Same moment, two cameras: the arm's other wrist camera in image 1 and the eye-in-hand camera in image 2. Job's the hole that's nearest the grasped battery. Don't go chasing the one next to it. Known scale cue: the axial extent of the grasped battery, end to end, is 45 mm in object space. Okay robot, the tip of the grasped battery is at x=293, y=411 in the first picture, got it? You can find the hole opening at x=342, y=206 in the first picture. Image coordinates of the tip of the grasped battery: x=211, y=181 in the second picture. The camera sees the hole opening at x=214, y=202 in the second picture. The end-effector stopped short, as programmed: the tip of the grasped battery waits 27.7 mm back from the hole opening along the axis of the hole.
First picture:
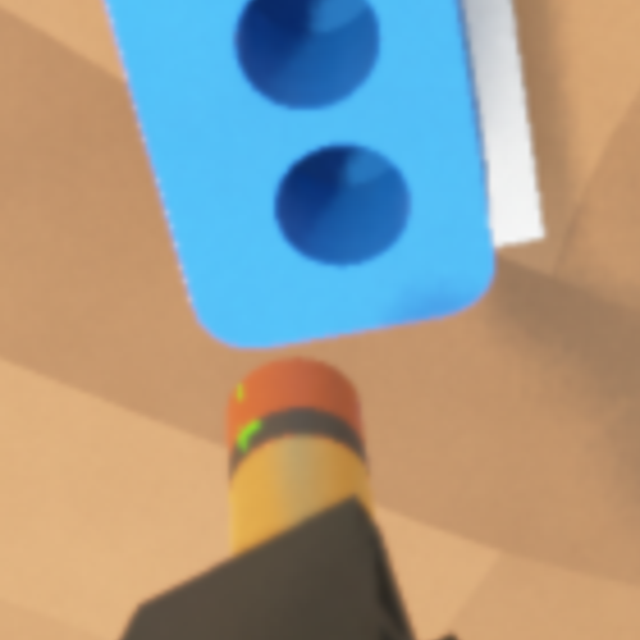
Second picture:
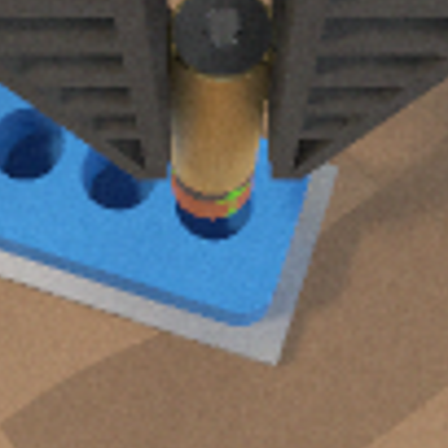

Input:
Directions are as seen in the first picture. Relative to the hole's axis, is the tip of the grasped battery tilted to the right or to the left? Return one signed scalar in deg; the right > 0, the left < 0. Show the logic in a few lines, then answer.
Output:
Tip at x=293, y=411
10 mm back along its center line: x=299, y=490
If it were straight, that would be at x=288, y=492
The difference has a component of 11.6 px to the right
At about 13.47 px/mm, that's 11.6 / 13.47 = 0.9 mm
Its tail end leans asin(0.9 / 10) = 5° that way, so its tip points to the left
Final answer: -5
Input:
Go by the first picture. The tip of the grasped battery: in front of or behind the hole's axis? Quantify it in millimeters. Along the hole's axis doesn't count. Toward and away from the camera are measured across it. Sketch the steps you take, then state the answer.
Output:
The first picture: tip at x=293, y=411, hole at x=342, y=206
The second picture: tip at x=211, y=181, hole at x=214, y=202
Let g be the gap along the axis, d the offset away from the first picture's camera, and s the offset to the right in the first picture
s ≈ -3.2 mm
In the first picture it looks 15.4 mm out along the axis: 0.5 g + 0.86 d + 0.02 s = 15.4
In the second picture it looks 2.8 mm out along the axis: 0.23 g - 0.53 d + 0.82 s = 2.8
Solving: g = 27.8 mm, d = 1.8 mm
Final answer: 1.8 mm behind
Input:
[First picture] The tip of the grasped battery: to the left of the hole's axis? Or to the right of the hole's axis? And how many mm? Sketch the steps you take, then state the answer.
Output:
Tip at x=293, y=411, hole at x=342, y=206
Gap along the axis ≈ 27.7 mm
Pushed straight in, it lands at x=305, y=223
Its miss has a component of 36.3 px to the left
Scale that way ≈ 11.4 px/mm
Offset = 36.3 / 11.4 = 3.2 mm
Final answer: 3.2 mm left
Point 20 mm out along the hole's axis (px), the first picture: x=337, y=337
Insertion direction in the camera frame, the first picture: [0.10, -0.72, 0.69]
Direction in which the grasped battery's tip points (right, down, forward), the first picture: [0.01, -0.71, 0.71]
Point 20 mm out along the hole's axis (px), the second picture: x=213, y=169
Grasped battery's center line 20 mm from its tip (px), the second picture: x=215, y=124
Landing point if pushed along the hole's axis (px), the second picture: x=212, y=225
